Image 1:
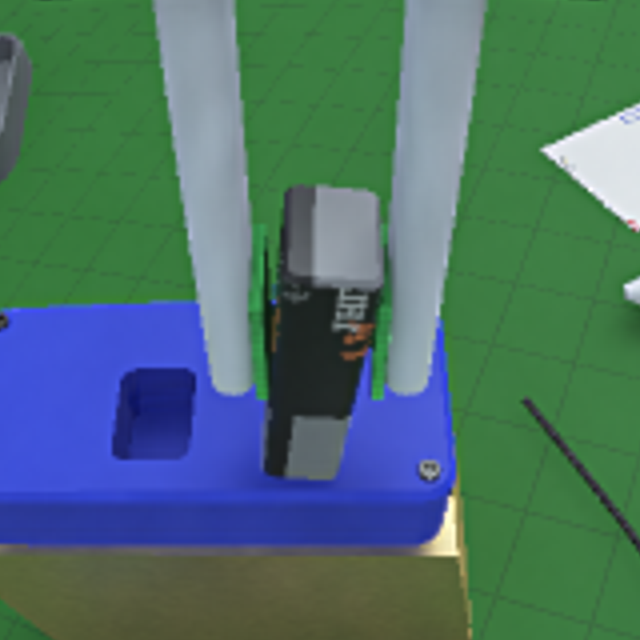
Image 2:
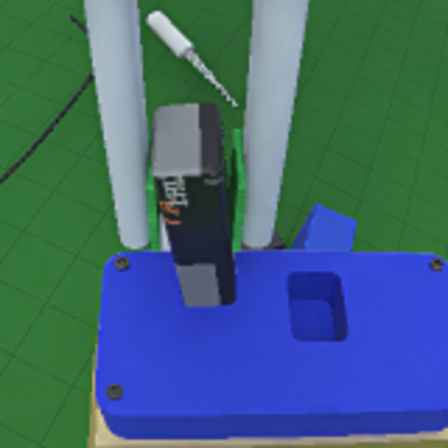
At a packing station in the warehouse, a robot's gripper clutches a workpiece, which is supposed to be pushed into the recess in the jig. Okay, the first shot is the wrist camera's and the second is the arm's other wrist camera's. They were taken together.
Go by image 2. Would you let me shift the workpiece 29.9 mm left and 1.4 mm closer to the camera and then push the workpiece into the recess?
No. That move goes the wrong way. Tilt the workpiece's rear end 6° right, pivoting on its tip. Move the workpiece 29.9 mm right and 1.4 mm closer to the camera. Then guide it straight in.
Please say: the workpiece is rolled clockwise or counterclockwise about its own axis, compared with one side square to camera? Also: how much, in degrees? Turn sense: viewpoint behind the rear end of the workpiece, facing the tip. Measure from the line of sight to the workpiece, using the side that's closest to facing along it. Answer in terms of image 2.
Clockwise, 7°
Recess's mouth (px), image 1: [154, 412]
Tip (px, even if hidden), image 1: [300, 433]
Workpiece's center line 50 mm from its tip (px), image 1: [331, 242]
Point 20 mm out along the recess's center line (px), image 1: [137, 349]
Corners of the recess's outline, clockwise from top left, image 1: [122, 369], [197, 367], [189, 460], [109, 460]
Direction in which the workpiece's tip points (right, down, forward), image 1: [-0.11, 0.47, 0.88]
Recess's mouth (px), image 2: [317, 305]
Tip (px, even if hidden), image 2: [209, 274]
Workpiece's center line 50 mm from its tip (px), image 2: [187, 143]
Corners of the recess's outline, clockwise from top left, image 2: [285, 271], [340, 271], [350, 341], [292, 342]
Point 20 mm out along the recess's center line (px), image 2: [330, 264]
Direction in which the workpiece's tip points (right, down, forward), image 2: [0.11, 0.45, 0.88]
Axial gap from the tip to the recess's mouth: 3.7 mm
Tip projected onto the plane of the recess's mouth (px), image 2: [209, 282]
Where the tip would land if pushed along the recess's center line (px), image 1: [300, 444]
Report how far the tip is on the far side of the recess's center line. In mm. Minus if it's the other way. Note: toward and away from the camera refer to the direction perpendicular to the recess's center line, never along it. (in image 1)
-12.8
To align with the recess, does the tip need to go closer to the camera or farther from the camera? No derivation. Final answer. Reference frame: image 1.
Farther
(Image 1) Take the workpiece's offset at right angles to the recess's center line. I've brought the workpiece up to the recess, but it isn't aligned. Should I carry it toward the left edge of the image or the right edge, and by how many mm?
The left edge, 27.1 mm
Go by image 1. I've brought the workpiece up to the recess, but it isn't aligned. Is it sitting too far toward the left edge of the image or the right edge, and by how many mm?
The right edge, 27.1 mm
